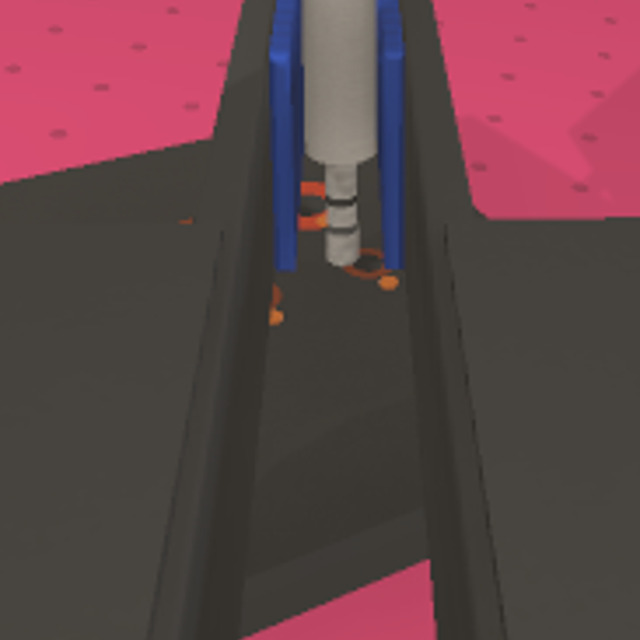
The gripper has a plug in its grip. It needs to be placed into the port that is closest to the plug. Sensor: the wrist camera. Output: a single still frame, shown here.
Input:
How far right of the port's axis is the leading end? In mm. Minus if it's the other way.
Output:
-2.8
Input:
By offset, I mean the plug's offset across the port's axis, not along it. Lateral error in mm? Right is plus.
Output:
-2.8 mm
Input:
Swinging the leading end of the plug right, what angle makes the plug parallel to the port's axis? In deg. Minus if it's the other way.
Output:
-3.5
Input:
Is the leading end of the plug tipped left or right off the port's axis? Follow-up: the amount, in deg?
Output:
Right, 3.5°
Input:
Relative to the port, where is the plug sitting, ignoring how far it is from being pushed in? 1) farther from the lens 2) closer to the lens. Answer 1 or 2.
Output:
2
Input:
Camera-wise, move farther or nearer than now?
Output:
Farther
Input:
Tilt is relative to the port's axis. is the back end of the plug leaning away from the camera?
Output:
yes
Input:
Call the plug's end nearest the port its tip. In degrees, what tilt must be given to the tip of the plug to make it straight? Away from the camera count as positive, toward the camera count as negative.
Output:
+2.8°
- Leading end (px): [342, 261]
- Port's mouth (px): [367, 263]
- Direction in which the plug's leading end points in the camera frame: [0.01, 0.95, 0.32]
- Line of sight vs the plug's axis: 60.3°
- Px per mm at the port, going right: 8.6
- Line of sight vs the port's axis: 57.4°
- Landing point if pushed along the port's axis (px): [342, 271]
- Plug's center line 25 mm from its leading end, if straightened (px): [353, 60]
